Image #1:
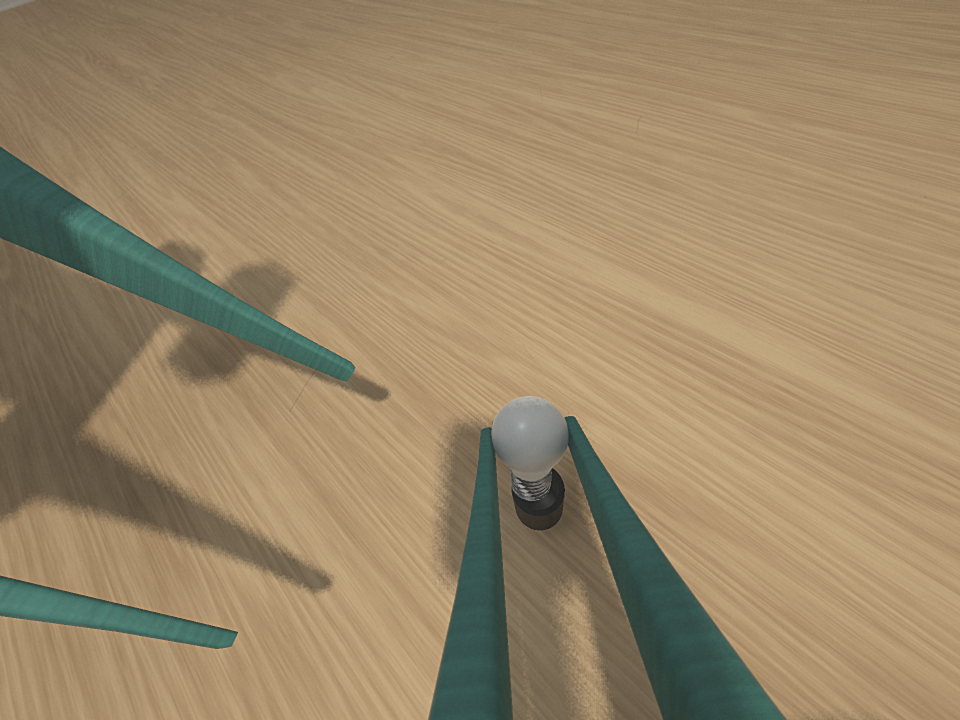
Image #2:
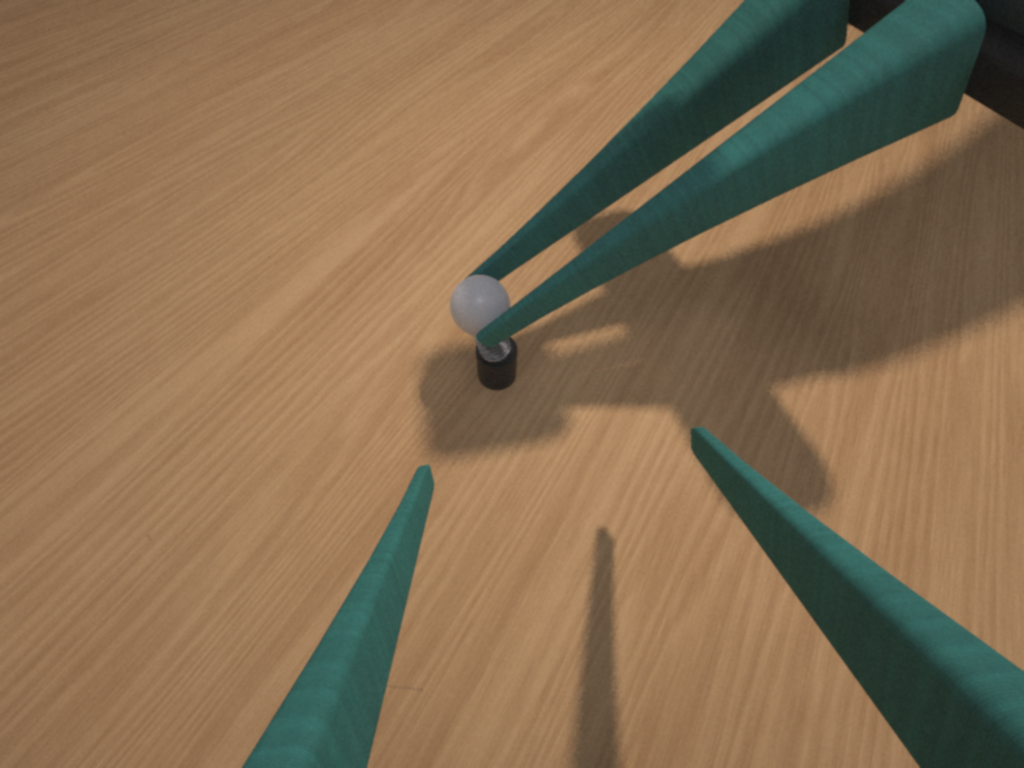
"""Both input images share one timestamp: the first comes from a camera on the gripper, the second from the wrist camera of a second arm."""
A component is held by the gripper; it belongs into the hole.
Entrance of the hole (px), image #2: [496, 349]
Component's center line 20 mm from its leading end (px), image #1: [530, 445]
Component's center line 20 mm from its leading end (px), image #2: [483, 315]
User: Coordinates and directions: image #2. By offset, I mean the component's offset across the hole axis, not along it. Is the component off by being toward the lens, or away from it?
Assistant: Toward the lens, 2.0 mm.
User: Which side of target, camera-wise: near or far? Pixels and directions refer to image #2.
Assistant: Near.
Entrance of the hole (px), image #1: [537, 488]
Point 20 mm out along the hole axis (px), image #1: [536, 464]
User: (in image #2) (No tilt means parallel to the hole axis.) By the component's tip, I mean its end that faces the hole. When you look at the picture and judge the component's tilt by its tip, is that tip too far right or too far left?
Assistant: The tip is too far right.
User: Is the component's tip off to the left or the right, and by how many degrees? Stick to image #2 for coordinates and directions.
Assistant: The right, 11°
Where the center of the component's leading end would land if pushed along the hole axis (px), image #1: [531, 486]
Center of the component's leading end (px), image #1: [531, 483]
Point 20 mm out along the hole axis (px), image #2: [495, 315]
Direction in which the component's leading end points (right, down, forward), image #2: [0.18, 0.50, 0.84]
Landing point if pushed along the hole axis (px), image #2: [495, 353]
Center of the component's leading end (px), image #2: [495, 349]
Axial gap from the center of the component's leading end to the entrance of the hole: 2.9 mm
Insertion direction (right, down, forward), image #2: [-0.01, 0.52, 0.85]
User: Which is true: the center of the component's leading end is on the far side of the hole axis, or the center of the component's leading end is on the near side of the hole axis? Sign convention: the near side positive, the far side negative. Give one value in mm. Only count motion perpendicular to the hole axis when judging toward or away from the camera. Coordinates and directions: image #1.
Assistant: -0.7
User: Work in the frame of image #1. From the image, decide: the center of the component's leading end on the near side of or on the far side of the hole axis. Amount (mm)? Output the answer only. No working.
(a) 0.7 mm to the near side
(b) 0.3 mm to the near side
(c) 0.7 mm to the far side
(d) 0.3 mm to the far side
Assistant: c
